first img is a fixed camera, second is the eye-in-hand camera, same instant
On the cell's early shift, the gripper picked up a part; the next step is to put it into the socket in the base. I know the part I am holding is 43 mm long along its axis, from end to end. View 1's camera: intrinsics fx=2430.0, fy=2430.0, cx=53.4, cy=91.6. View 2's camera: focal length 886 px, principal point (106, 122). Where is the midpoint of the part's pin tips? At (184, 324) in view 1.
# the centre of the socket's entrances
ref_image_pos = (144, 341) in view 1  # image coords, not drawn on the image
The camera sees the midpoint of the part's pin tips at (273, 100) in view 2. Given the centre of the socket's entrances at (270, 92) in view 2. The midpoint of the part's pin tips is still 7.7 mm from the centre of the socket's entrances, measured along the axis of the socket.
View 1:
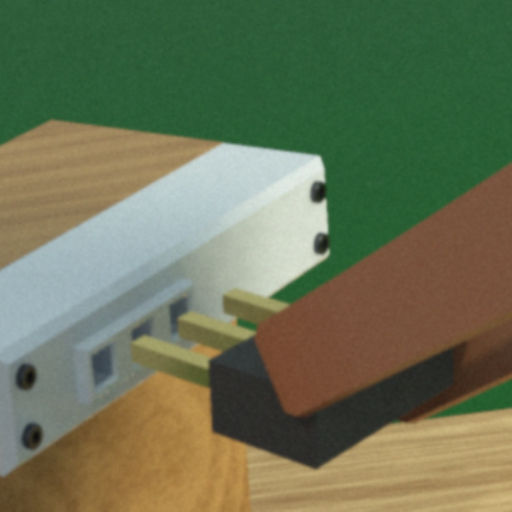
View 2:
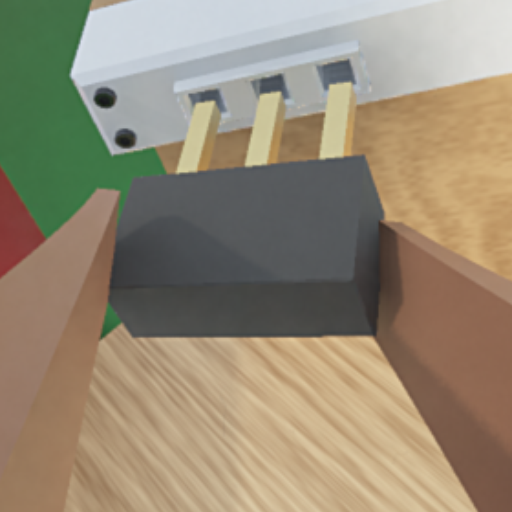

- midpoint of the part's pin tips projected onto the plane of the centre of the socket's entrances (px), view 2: (273, 73)

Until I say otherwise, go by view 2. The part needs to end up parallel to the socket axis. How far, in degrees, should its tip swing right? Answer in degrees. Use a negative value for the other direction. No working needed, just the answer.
-7

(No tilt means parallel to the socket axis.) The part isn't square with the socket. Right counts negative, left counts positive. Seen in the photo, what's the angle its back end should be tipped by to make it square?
-7°

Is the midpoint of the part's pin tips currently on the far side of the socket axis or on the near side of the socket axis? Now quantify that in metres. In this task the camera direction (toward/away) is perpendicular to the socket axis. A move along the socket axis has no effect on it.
near side, 0.0042 m

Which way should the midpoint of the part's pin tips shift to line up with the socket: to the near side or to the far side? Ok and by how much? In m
far side, 0.0042 m

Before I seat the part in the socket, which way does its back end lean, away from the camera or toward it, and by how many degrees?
Away from the camera, by 5 degrees.

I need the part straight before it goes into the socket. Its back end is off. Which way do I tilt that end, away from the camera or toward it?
Toward the camera.
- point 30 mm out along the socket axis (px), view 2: (267, 211)
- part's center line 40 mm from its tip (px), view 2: (235, 293)
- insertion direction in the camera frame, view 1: [-0.81, -0.10, 0.58]
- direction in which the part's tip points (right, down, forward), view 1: [-0.72, -0.18, 0.67]
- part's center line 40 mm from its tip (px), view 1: (371, 384)
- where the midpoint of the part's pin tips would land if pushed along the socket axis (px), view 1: (148, 317)

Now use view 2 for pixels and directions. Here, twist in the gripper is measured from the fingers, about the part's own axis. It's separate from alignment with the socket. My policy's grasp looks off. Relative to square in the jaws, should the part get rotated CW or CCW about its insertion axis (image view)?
CW

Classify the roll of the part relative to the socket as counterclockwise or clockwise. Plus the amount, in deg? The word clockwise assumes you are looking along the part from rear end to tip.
counterclockwise, 1 deg

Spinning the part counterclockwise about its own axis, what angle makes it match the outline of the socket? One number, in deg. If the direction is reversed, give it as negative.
-1
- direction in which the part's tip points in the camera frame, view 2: [0.26, -0.70, 0.67]
